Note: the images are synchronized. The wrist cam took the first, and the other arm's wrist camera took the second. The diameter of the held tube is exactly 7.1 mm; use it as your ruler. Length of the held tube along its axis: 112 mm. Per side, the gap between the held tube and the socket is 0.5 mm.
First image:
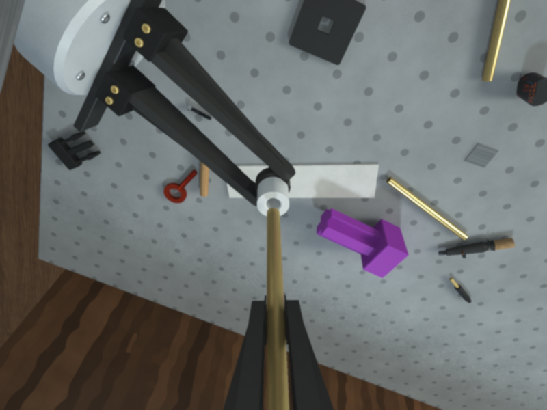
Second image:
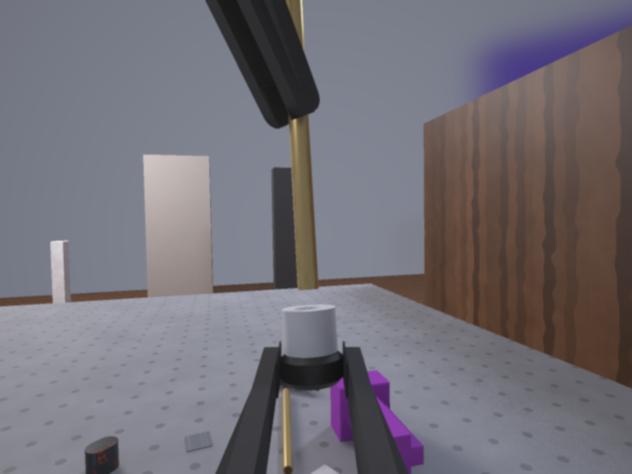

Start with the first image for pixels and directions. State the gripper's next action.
It's lined up and straight, so guide it straight in.
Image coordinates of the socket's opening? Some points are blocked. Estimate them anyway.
(273, 204)
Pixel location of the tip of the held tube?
(273, 212)
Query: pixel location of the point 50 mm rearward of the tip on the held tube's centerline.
(275, 291)
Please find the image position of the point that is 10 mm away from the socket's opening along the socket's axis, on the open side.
(273, 216)
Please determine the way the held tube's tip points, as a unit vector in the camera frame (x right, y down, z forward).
[-0.01, -0.63, 0.78]
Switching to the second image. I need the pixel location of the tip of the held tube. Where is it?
(308, 289)
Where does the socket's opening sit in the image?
(308, 308)
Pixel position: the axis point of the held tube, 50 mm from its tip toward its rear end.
(300, 144)
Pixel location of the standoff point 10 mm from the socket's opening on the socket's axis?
(306, 277)
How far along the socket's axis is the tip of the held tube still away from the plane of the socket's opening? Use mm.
6 mm
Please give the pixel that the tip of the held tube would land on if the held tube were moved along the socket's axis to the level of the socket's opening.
(309, 307)
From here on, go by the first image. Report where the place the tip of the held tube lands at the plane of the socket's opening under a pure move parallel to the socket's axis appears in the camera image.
(273, 205)
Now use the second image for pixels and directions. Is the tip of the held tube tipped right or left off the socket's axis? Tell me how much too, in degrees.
0 deg
